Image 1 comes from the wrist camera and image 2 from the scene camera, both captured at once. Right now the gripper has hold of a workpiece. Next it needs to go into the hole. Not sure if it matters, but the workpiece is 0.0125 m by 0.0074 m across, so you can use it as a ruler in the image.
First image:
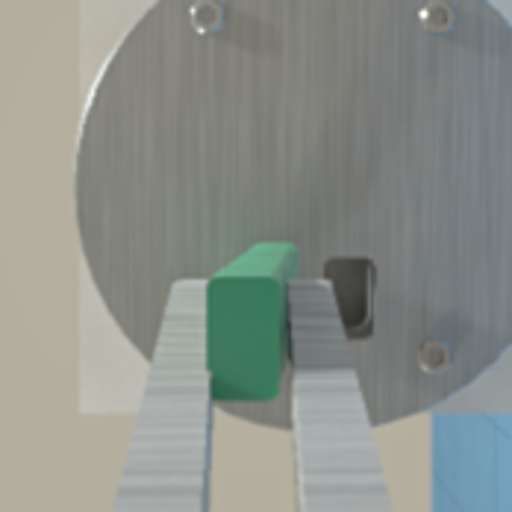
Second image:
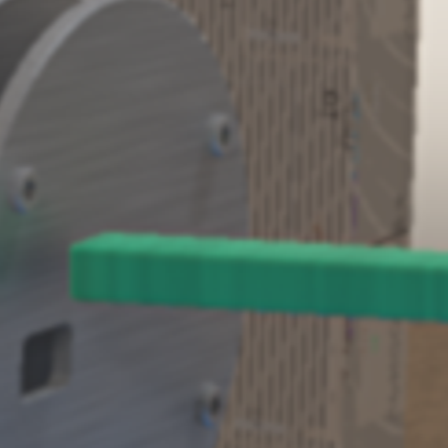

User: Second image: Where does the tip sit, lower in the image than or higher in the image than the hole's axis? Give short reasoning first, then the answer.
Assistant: Tip at [90, 266], hole at [46, 361]
Gap along the axis ≈ 4.1 mm
Pushed straight in, it lands at [62, 263]
Its miss has a component of 99.9 px toward the top of the picture
Scale that way ≈ 7.55 px/mm
Offset = 99.9 / 7.55 = 13.2 mm
=> Higher
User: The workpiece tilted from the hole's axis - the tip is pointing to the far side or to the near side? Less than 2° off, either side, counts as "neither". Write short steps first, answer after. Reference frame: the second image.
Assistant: Tip at [90, 266]
50 mm back along its center line: [445, 286]
If it were straight, that would be at [439, 312]
The difference has a component of 3.7 px to the far side
At about 2.98 px/mm, that's 3.7 / 2.98 = 1.2 mm
Its tail end leans asin(1.2 / 50) = 1° that way, so its tip points to the near side
=> neither
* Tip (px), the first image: [276, 280]
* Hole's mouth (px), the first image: [350, 299]
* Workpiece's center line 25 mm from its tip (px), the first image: [269, 291]
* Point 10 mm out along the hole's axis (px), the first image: [354, 306]
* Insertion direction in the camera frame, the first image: [-0.02, -0.04, 1.00]
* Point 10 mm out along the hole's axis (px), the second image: [113, 371]
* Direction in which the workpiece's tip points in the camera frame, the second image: [-0.90, 0.00, 0.43]
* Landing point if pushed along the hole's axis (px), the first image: [276, 277]
